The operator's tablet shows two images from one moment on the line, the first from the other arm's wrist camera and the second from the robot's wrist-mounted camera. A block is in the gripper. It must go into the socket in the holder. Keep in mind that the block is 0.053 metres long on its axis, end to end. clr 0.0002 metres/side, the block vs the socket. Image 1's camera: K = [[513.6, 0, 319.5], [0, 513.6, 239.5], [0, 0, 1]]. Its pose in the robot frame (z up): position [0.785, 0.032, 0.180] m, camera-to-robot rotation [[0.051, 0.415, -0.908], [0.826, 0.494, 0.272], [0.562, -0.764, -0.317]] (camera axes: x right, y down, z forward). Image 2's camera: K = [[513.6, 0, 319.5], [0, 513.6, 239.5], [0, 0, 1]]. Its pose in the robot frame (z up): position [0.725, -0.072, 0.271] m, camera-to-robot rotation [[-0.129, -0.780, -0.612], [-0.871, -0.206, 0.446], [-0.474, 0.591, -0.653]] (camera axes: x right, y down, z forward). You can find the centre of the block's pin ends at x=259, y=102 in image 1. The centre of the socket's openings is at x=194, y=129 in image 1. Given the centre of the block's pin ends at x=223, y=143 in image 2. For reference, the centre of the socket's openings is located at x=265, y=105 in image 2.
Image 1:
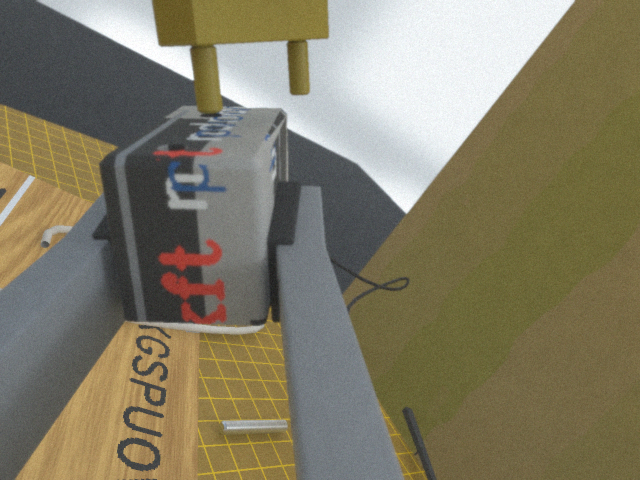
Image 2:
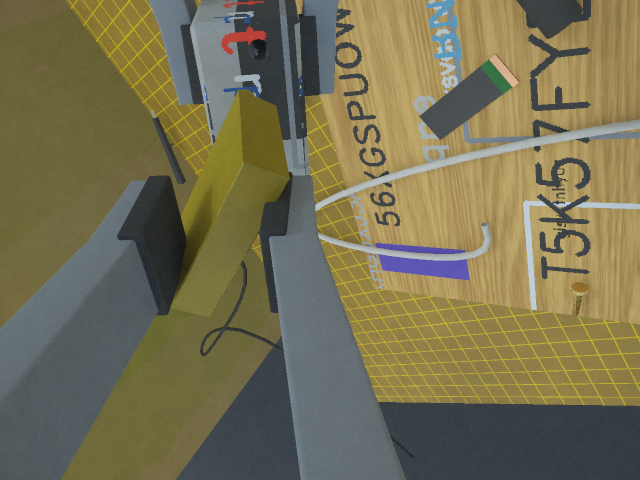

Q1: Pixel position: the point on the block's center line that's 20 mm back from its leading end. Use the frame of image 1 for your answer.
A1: x=252, y=17
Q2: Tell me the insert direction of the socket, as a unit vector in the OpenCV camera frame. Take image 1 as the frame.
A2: [-0.02, 0.91, 0.41]
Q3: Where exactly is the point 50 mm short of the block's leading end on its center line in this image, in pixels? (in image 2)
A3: x=224, y=241
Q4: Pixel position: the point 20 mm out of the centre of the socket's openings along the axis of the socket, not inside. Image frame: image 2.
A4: x=265, y=132
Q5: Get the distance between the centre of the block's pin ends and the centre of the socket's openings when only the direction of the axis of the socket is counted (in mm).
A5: 5 mm
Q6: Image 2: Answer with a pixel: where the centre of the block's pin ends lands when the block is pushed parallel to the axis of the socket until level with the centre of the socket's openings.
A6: x=224, y=136
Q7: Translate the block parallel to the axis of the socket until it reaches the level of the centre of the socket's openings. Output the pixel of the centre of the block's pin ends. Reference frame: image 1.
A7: x=260, y=122
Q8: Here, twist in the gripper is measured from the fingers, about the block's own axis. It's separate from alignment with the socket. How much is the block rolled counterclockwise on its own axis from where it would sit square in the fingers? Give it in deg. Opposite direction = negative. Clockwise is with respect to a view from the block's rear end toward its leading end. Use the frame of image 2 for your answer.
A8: -31
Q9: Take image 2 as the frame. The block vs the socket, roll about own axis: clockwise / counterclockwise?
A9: clockwise
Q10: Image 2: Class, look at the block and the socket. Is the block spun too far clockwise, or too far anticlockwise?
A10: clockwise
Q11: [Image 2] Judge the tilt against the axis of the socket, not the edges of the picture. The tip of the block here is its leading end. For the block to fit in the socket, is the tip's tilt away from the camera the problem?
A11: No
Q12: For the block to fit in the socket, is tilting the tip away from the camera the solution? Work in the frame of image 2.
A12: Yes
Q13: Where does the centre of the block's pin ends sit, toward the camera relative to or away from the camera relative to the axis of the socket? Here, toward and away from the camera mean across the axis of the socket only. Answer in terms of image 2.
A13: away
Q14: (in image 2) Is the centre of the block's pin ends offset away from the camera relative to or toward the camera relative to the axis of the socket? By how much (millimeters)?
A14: away, 13 mm
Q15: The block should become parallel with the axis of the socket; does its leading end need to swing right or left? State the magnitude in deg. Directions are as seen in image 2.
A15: right, 4 degrees
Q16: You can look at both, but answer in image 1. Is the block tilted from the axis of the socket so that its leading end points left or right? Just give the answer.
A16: right
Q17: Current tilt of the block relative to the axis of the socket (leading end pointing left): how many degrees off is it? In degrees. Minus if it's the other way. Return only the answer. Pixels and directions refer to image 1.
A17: -3
